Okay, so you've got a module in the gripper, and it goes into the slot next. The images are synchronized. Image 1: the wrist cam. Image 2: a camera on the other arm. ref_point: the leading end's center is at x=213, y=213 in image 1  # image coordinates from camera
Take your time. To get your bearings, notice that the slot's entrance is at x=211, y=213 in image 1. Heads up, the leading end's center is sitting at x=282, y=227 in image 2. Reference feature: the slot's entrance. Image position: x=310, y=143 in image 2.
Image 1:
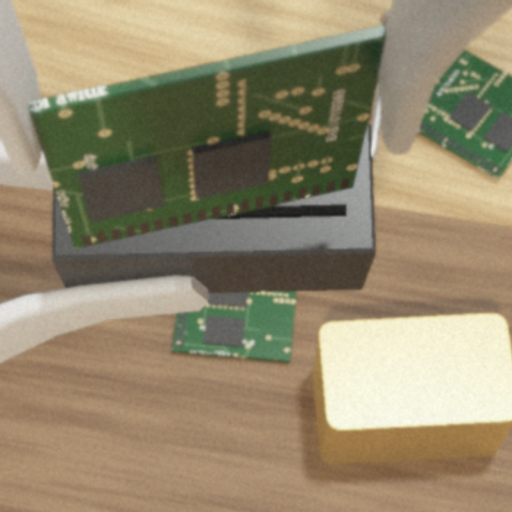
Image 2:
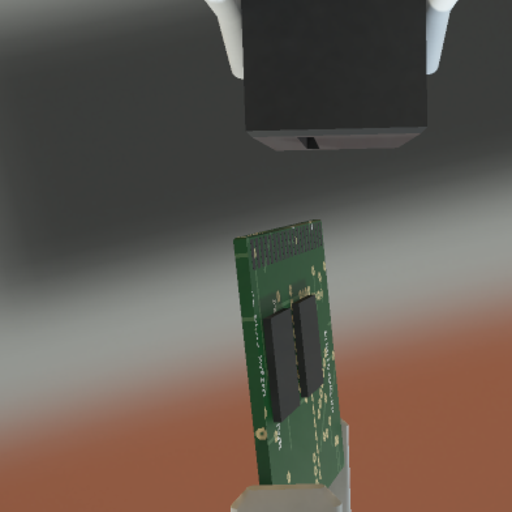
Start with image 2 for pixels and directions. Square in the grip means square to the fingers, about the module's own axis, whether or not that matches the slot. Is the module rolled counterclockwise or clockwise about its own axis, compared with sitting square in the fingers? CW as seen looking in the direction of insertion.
Counterclockwise
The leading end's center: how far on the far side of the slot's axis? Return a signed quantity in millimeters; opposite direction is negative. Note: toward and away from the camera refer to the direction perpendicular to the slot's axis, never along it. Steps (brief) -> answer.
Image 2: leading end at x=282, y=227, slot at x=310, y=143
Image 1: leading end at x=213, y=213, slot at x=211, y=213
Let g be the gap along the axis, d the offset away from image 2's camera, and s the offset to the right in image 2
s ≈ -3.9 mm
In image 2 it looks 10.8 mm out along the axis: 1.0 g + 0.04 d = 10.8
In image 1 it looks 0.2 mm across the axis (right is positive): 1.0 d + 0.07 s = 0.2
Solving: g = 10.8 mm, d = 0.5 mm
=> 0.5
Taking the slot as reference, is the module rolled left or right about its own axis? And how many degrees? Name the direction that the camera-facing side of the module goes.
12 deg left
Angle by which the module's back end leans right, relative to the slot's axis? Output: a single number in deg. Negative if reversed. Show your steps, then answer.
Leading end at x=282, y=227
30 mm back along its center line: x=305, y=447
If it were straight, that would be at x=289, y=448
The difference has a component of 15.6 px right
At about 7.33 px/mm, that's 15.6 / 7.33 = 2.1 mm
Its back end leans asin(2.1 / 30) = 4° that way, so its leading end points left
=> 4
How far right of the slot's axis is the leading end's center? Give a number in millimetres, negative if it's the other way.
-3.9
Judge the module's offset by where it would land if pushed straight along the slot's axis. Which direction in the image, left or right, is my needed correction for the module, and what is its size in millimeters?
Right, 3.9 mm
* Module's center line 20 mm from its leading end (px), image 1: x=210, y=147
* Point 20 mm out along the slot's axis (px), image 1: x=209, y=161
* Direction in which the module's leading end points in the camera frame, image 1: [0.03, 0.23, 0.97]
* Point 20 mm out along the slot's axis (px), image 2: x=314, y=295
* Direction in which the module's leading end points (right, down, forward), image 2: [-0.09, -0.99, -0.13]
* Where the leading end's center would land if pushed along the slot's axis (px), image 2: x=280, y=144
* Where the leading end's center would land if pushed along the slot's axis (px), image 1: x=214, y=239
